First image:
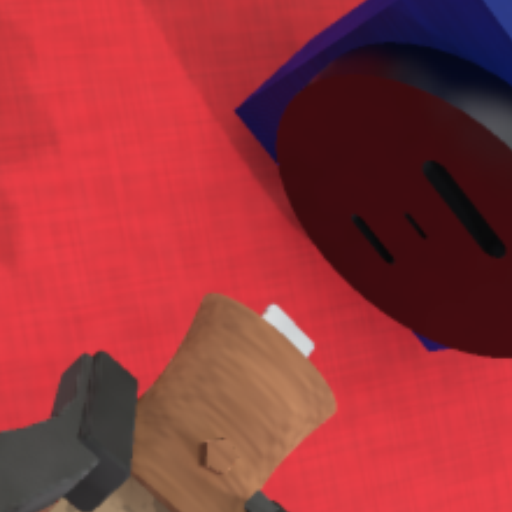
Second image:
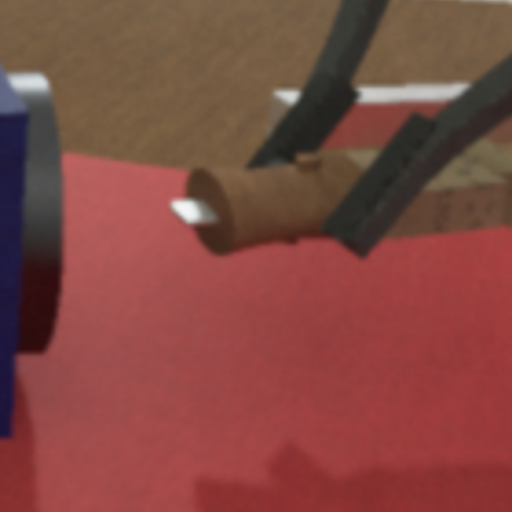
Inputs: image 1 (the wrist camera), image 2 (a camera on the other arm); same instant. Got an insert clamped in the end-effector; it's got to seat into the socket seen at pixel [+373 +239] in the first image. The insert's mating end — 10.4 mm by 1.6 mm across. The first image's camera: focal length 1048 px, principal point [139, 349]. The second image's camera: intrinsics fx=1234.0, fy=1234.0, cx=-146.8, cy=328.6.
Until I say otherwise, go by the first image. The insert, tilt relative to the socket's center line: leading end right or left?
left
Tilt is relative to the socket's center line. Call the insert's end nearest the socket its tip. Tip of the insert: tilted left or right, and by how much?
Left by 5°
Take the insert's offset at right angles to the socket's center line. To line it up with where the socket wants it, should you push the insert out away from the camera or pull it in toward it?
Push out
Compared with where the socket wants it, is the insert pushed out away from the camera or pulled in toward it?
Pulled in
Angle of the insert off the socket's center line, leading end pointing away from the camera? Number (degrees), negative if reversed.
1
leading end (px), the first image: [292, 325]
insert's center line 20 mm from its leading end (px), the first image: [221, 418]
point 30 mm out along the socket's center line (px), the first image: [268, 349]
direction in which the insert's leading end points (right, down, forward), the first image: [0.60, -0.72, 0.35]
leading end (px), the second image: [178, 214]
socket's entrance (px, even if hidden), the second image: [32, 269]
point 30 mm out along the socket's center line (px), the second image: [166, 265]
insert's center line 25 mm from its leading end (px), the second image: [290, 202]
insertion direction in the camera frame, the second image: [-1.00, 0.03, -0.04]
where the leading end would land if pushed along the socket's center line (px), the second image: [39, 219]
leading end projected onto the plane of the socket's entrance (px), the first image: [404, 207]
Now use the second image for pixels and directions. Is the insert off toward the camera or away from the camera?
toward the camera
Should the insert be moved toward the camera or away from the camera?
away from the camera
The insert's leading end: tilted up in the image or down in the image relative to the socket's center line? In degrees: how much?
4 deg down
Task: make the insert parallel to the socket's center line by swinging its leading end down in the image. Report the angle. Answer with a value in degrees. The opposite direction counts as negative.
-4
